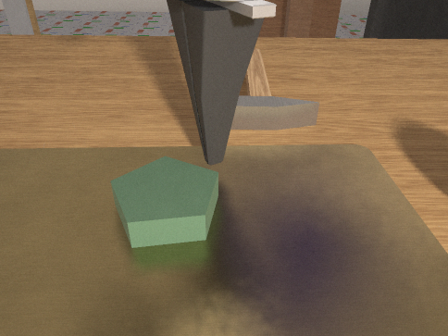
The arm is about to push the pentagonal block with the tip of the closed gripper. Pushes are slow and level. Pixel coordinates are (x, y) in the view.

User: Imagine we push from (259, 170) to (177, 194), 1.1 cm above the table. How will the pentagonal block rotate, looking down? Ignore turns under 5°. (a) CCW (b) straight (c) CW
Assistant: b
